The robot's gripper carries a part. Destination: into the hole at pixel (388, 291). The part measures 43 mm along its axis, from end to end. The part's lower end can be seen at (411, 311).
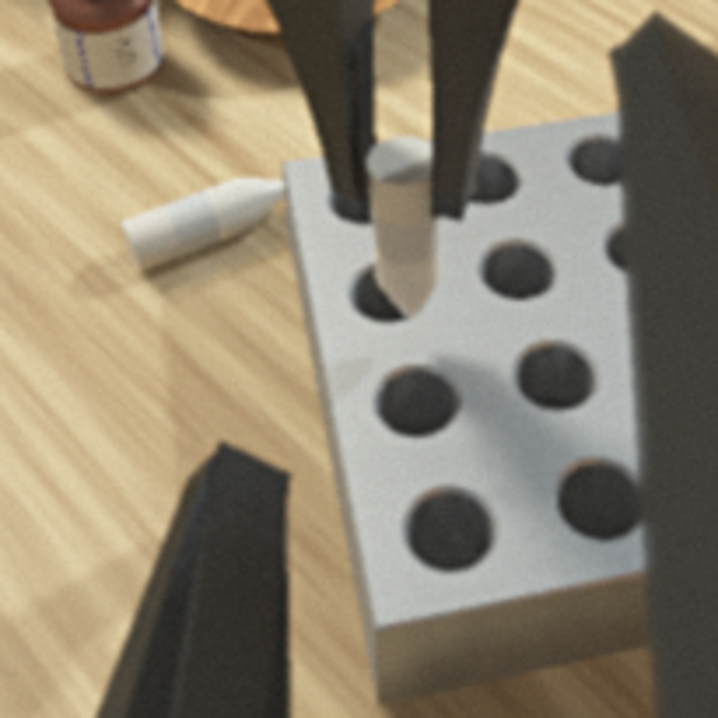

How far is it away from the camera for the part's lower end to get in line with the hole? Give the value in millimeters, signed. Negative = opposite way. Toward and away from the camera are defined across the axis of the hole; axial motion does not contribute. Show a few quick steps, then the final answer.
Lower end at (411, 311), hole at (388, 291)
Gap along the axis ≈ 8.9 mm
Pushed straight in, it lands at (411, 338)
Its miss has a component of 47.5 px towards the camera
Scale that way ≈ 3.69 px/mm
Offset = 47.5 / 3.69 = 12.9 mm
Answer: +12.9
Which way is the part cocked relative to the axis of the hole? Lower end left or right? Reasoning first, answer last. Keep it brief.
Lower end at (411, 311)
30 mm back along its center line: (405, 209)
If it were straight, that would be at (410, 210)
The difference has a component of 5.3 px left
At about 5.26 px/mm, that's 5.3 / 5.26 = 1.0 mm
Its top leans asin(1.0 / 30) = 2° that way, so its lower end points right
Answer: Right
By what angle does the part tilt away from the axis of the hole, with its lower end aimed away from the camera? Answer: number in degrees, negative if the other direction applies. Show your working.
Lower end at (411, 311)
30 mm back along its center line: (405, 209)
If it were straight, that would be at (410, 210)
The difference has a component of 1.2 px away from the camera
At about 3.83 px/mm, that's 1.2 / 3.83 = 0.3 mm
Its top leans asin(0.3 / 30) = 1° that way, so its lower end points towards the camera
Answer: -1
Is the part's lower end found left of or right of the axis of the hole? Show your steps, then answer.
Lower end at (411, 311), hole at (388, 291)
Gap along the axis ≈ 8.9 mm
Pushed straight in, it lands at (411, 338)
Its miss has a component of 22.1 px right
Scale that way ≈ 4.69 px/mm
Offset = 22.1 / 4.69 = 4.7 mm
Answer: Right
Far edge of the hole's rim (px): (388, 262)
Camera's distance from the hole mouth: 29.0 cm
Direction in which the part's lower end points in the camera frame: [0.03, 0.75, 0.66]
